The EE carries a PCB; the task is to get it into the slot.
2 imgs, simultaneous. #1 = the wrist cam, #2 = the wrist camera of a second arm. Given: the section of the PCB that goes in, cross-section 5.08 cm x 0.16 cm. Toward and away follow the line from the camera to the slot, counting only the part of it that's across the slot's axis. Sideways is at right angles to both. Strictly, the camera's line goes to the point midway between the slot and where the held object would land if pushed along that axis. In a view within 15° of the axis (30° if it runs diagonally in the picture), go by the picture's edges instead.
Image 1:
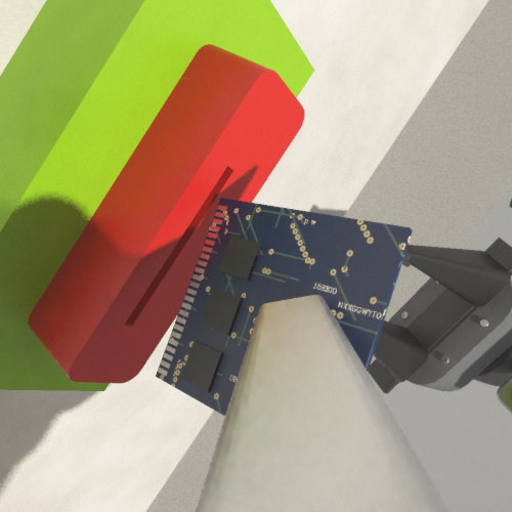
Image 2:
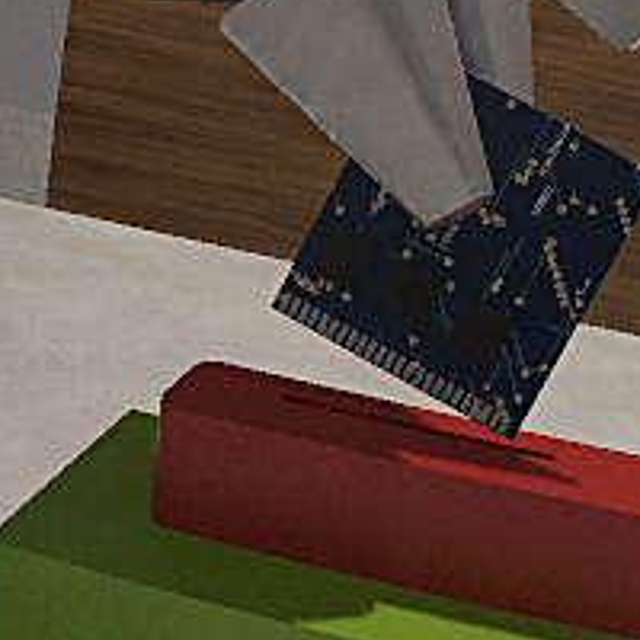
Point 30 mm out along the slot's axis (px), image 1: [253, 307]

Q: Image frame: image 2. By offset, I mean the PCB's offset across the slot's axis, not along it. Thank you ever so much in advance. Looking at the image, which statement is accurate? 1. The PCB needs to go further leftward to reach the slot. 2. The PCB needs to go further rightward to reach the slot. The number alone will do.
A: 2

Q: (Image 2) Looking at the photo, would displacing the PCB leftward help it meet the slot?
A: No
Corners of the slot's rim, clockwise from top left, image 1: [227, 165], [233, 170], [132, 326], [124, 324]
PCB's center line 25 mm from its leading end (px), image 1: [259, 309]
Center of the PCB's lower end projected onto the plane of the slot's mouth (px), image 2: [382, 422]
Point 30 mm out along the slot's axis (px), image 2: [444, 274]
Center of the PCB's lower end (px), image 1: [190, 285]
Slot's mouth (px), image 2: [416, 427]

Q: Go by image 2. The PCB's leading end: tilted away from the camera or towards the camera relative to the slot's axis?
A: Towards

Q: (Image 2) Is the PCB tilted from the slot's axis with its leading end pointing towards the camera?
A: Yes
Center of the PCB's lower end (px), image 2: [391, 374]
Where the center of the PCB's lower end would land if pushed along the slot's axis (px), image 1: [168, 267]

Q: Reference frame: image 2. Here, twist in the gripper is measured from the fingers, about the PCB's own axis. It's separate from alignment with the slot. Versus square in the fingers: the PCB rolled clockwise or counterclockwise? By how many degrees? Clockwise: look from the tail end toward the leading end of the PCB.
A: 22.3° counterclockwise
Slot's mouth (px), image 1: [178, 247]

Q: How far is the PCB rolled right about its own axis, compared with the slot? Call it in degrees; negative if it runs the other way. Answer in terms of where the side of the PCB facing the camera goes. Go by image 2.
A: 0.5

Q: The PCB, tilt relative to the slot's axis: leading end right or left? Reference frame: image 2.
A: Left
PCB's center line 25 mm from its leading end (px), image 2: [455, 254]

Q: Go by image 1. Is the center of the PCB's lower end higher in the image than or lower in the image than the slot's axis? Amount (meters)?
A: 0.0060 m lower

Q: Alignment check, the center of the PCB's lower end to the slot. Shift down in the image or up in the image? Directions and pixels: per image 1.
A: Up
